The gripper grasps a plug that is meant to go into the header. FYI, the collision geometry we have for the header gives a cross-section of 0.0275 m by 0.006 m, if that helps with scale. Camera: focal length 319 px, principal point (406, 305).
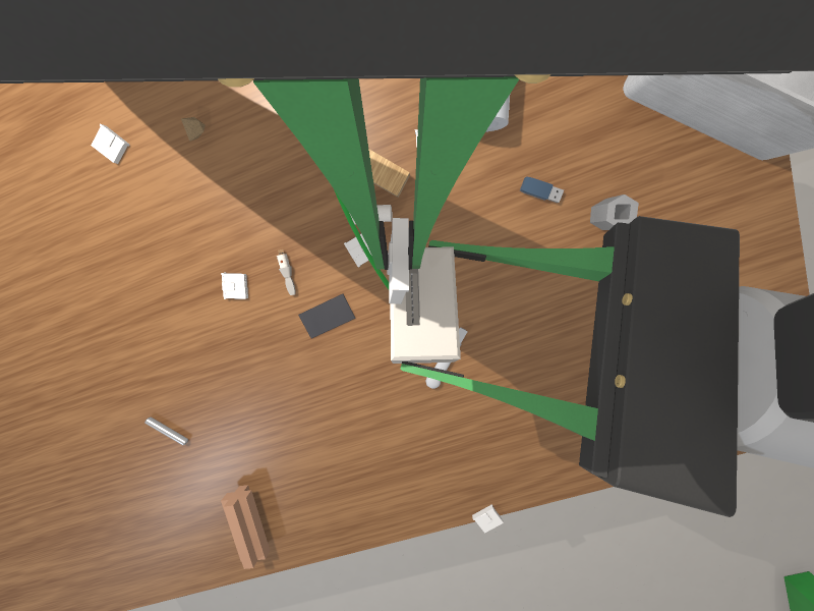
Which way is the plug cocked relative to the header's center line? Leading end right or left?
left
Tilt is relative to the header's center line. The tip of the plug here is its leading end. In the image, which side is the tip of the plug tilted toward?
Left
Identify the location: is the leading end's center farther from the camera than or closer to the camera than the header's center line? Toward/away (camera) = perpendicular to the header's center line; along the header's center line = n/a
farther
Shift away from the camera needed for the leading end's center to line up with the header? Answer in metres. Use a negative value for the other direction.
-0.009
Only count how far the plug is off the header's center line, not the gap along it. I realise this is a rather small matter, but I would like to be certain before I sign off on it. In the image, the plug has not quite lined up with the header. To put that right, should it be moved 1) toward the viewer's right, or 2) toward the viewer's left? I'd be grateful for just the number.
1
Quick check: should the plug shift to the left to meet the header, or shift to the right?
It should shift to the right.
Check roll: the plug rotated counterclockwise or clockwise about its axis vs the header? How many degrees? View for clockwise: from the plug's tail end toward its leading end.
clockwise, 1°
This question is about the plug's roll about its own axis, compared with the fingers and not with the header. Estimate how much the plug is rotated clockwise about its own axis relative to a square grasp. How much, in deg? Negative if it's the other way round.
1
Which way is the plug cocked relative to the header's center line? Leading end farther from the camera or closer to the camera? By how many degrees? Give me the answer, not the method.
0°
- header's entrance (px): (412, 295)
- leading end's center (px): (395, 274)
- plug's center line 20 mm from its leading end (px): (399, 257)
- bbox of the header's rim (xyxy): [405, 266, 420, 325]
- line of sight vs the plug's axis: 20°
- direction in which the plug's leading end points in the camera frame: [-0.11, 0.23, 0.97]
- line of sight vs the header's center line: 16°
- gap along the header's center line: 0.003 m
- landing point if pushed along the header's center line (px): (395, 276)
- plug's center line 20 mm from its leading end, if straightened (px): (394, 257)
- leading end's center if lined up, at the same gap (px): (412, 293)
